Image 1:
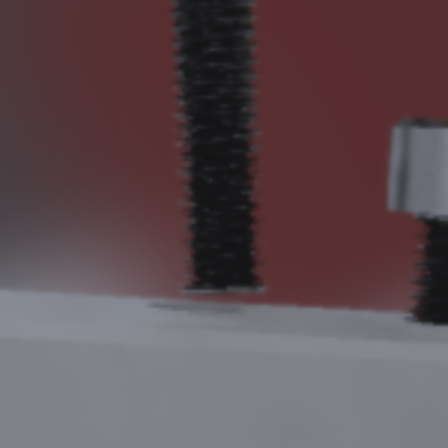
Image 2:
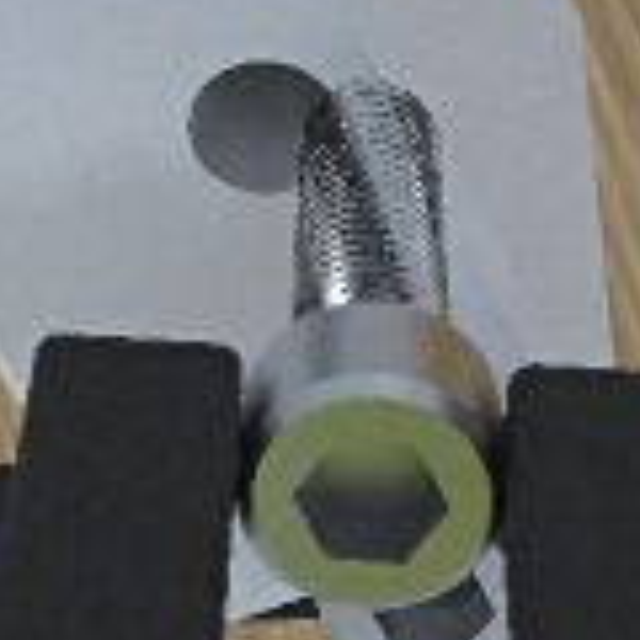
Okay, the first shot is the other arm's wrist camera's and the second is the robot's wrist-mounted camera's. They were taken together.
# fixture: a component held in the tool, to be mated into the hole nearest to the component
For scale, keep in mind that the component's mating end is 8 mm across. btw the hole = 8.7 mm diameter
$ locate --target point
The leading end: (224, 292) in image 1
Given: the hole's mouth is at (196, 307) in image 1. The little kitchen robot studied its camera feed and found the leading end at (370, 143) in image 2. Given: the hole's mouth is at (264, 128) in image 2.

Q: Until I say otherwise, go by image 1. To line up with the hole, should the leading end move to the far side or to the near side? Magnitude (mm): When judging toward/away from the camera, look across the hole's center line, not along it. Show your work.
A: Image 1: leading end at (224, 292), hole at (196, 307)
Image 2: leading end at (370, 143), hole at (264, 128)
Let g be the gap along the axis, d the offset away from image 1's camera, and s the offset to the right in image 1
s ≈ 2.4 mm
In image 1 it looks 1.5 mm out along the axis: 1.0 g + 0.08 d = 1.5
In image 2 it looks 5.9 mm across the axis (right is positive): 0.91 d + 0.42 s = 5.9
Solving: g = 1.1 mm, d = 5.4 mm
Final answer: 5.4 mm to the near side
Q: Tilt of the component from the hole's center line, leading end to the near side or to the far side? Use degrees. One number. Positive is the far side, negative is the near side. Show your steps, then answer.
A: If it were straight, the component would be seen about 86° from end-on
It's seen about 88° from end-on
Its rear end leans 88 - 86 = 2° to the far side, so its leading end points to the near side
Final answer: -2
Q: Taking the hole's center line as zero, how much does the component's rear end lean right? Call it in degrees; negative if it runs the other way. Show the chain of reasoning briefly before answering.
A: Leading end at (224, 292)
20 mm back along its center line: (215, 67)
If it were straight, that would be at (238, 66)
The difference has a component of 23.0 px left
At about 11.35 px/mm, that's 23.0 / 11.35 = 2.0 mm
Its rear end leans asin(2.0 / 20) = 6° that way, so its leading end points right
Final answer: -6
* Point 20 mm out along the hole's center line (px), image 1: (210, 74)
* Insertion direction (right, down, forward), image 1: [-0.06, 1.00, 0.06]
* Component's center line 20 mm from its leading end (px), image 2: (370, 309)
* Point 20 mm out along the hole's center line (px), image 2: (251, 329)
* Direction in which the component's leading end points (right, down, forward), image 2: [0.05, -0.39, 0.92]
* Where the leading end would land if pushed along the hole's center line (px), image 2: (370, 133)
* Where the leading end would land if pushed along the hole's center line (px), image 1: (224, 304)
